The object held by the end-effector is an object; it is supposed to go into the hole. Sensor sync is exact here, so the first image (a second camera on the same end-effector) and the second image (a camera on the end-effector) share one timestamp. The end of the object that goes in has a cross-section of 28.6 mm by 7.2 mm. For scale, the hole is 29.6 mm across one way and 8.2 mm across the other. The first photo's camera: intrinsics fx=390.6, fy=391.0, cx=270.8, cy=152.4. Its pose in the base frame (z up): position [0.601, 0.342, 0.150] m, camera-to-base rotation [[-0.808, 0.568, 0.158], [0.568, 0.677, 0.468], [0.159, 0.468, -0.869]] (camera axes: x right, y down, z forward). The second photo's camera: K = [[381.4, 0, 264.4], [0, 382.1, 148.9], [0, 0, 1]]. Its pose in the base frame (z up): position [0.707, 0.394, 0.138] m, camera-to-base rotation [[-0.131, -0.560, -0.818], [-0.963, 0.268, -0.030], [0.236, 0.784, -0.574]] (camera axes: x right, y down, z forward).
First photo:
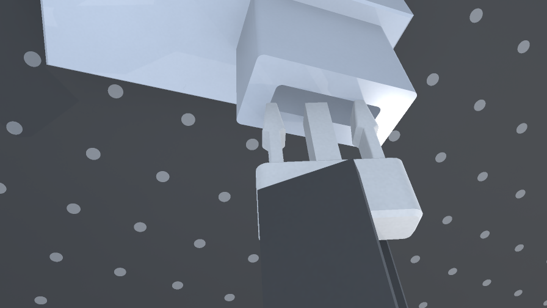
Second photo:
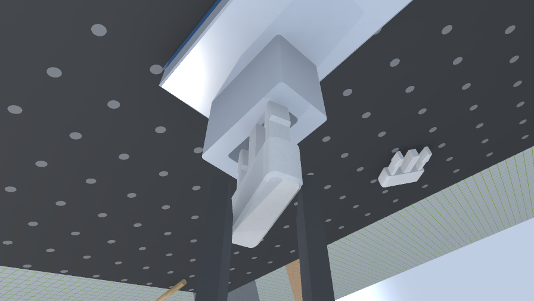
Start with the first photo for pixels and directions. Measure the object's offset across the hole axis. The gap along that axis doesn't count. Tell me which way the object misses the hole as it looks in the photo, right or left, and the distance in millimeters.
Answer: Left, 3.1 millimeters

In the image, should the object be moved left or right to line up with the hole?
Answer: Right

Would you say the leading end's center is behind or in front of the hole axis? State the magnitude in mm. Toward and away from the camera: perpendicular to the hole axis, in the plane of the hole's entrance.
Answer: Behind, 0.2 mm

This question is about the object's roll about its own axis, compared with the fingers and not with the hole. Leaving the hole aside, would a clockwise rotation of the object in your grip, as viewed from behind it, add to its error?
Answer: Yes

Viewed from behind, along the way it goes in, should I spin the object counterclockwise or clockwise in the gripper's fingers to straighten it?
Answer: counterclockwise

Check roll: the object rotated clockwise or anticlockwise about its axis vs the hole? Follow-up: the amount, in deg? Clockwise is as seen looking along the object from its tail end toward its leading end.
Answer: Anticlockwise, 17°

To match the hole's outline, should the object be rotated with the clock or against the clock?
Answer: with

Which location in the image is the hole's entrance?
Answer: (325, 108)

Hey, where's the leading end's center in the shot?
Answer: (314, 112)

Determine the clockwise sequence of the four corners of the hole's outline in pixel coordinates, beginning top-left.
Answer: (277, 83), (382, 107), (368, 129), (267, 108)

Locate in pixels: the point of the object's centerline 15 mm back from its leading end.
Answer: (323, 152)

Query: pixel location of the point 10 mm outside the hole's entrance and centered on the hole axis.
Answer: (332, 134)

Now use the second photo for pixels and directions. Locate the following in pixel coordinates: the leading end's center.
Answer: (262, 132)

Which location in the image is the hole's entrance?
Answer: (261, 138)

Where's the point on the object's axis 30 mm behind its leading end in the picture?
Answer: (261, 197)

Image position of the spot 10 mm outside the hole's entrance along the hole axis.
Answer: (261, 157)

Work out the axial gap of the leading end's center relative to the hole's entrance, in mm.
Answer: 0.1 mm

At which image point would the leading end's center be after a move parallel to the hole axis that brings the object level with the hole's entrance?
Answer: (262, 131)

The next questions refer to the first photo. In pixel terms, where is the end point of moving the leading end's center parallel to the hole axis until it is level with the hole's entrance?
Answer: (314, 111)

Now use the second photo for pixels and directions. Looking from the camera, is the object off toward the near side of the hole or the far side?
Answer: Near side

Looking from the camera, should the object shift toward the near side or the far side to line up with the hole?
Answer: Far side
